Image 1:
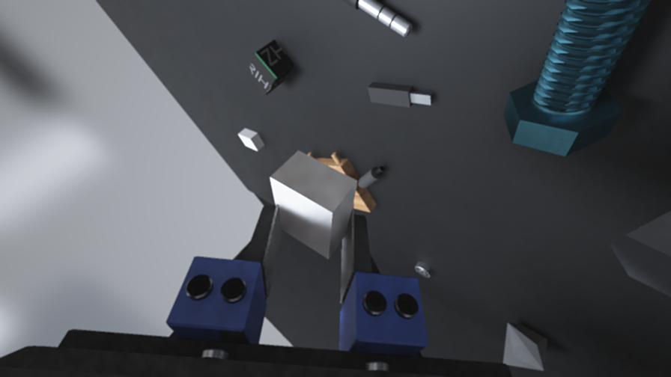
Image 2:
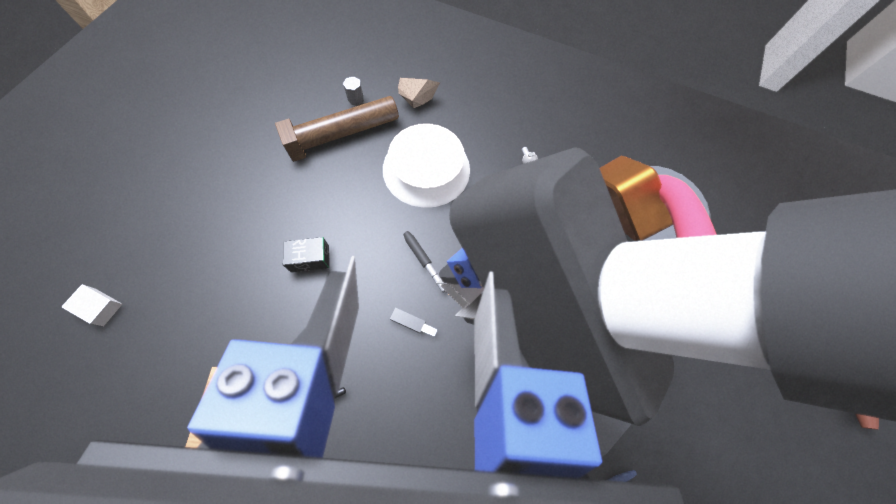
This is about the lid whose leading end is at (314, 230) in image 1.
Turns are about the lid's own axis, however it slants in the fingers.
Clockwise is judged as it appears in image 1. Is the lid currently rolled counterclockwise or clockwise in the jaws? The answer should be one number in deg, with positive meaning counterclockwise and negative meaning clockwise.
-30

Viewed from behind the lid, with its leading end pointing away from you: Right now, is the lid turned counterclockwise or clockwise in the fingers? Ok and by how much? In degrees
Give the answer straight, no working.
30° clockwise

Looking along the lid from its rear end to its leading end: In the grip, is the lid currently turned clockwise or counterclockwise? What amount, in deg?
30° clockwise

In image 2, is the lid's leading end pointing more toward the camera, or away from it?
Toward

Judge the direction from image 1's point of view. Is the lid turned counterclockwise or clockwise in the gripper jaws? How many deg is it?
30° clockwise
